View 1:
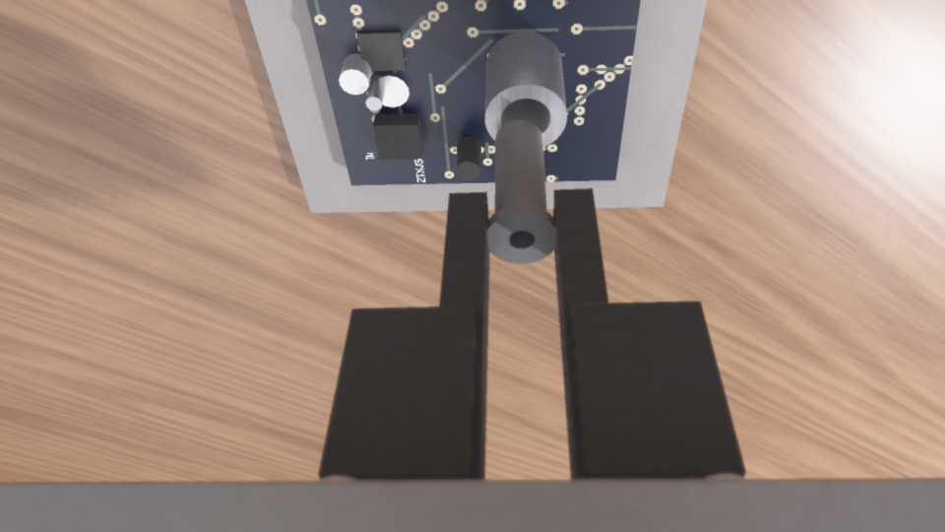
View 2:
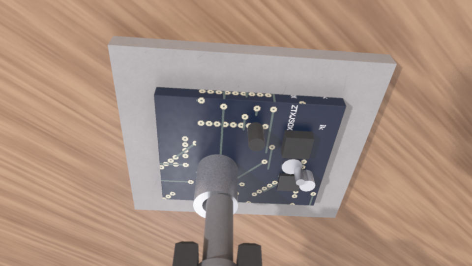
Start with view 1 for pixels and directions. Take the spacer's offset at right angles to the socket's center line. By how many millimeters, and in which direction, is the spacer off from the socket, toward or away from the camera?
3 mm away from the camera
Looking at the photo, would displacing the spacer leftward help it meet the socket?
No
